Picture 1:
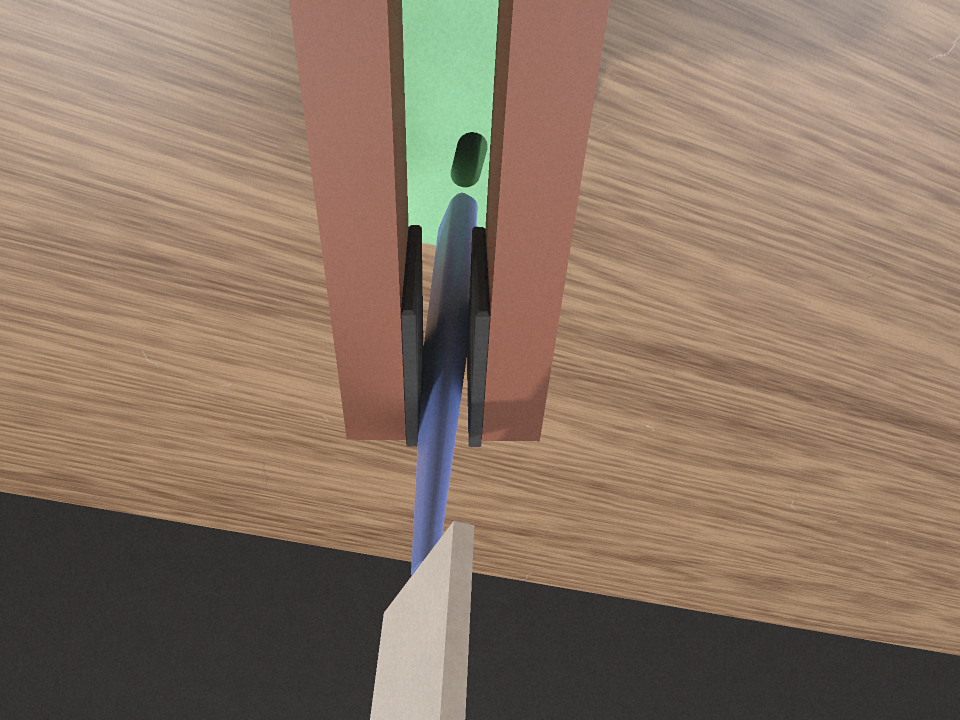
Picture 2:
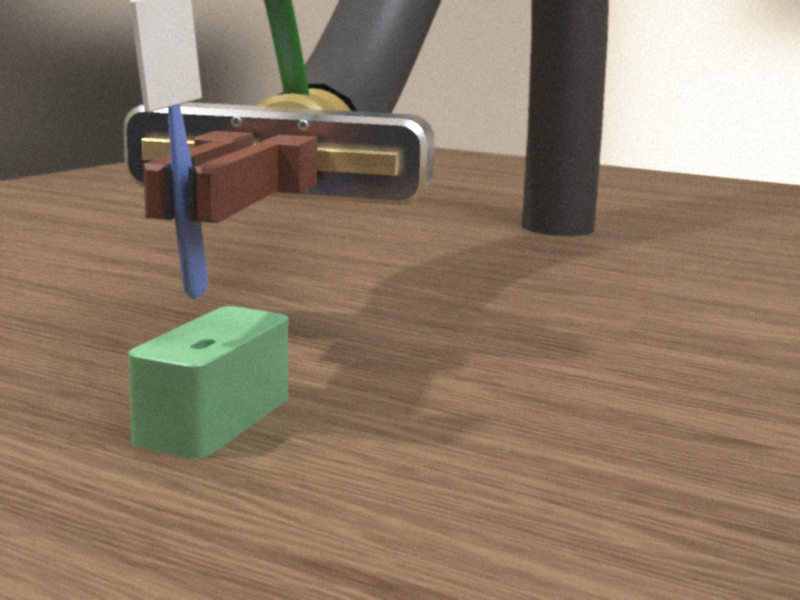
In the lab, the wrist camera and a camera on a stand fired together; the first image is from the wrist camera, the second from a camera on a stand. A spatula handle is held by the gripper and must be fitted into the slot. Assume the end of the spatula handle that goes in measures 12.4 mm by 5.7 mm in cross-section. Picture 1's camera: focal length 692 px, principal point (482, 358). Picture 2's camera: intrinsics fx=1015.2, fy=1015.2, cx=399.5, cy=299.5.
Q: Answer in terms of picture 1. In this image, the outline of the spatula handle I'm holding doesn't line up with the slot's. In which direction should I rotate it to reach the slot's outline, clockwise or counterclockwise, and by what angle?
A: Counterclockwise, 7°.
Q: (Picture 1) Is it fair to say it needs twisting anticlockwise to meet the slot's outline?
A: Yes
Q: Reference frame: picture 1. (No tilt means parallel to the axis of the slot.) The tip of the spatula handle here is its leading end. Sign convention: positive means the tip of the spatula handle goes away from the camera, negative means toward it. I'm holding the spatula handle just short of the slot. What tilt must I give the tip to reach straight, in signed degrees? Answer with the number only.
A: 6
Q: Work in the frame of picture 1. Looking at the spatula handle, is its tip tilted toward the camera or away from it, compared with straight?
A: toward
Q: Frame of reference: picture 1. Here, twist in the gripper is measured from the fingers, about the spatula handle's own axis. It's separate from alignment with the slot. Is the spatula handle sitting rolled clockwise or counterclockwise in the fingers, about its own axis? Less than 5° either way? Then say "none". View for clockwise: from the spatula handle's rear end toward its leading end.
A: Clockwise
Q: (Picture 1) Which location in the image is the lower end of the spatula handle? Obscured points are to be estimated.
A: (458, 207)
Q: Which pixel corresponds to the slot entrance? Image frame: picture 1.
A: (468, 160)
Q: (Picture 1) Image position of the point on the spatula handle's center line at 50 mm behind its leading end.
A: (440, 403)
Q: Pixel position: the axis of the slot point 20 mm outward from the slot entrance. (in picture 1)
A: (470, 206)
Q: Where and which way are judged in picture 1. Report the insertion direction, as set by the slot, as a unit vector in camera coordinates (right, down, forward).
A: [-0.03, -0.68, 0.73]
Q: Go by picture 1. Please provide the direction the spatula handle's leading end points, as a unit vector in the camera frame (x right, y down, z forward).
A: [0.03, -0.75, 0.66]
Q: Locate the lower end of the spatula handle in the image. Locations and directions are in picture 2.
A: (196, 295)
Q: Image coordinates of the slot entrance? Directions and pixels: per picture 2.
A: (203, 344)
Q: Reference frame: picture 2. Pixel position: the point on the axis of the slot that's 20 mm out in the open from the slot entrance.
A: (202, 297)
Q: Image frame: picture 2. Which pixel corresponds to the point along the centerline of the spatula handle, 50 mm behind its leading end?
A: (182, 175)
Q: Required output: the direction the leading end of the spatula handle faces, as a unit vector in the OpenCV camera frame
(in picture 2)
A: [0.04, 0.93, 0.36]
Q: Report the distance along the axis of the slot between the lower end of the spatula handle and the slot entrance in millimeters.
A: 20.5 mm
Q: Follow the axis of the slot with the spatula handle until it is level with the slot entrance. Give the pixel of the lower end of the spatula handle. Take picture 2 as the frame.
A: (197, 343)
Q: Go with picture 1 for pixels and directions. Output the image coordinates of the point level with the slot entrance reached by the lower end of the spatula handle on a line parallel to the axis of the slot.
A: (458, 159)
